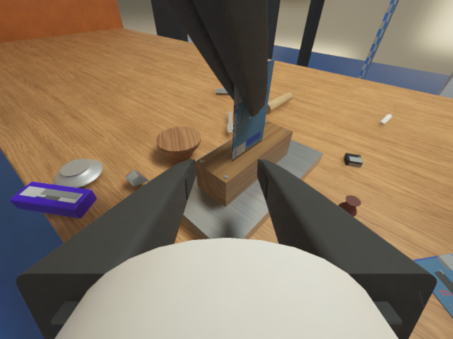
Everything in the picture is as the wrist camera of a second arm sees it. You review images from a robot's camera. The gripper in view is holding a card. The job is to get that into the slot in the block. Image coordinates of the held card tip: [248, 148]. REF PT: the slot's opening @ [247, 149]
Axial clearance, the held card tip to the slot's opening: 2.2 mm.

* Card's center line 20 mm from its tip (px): [249, 132]
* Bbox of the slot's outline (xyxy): [231, 140, 262, 161]
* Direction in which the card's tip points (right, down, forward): [-0.01, 0.74, 0.67]
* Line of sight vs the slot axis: 54 deg
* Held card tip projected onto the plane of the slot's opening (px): [247, 149]
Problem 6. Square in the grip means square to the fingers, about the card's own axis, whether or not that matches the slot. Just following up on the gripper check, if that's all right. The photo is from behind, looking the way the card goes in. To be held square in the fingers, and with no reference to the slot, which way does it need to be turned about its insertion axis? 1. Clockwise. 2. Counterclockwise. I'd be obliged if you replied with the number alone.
1
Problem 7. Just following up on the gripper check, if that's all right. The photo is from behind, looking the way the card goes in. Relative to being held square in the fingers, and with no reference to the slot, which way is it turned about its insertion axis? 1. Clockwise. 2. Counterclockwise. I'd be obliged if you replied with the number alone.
2
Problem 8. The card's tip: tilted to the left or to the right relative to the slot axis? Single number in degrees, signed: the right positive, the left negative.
0
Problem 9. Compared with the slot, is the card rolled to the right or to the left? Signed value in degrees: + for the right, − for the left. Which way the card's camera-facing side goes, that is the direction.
0
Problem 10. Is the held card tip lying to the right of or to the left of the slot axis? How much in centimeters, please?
0.00 cm
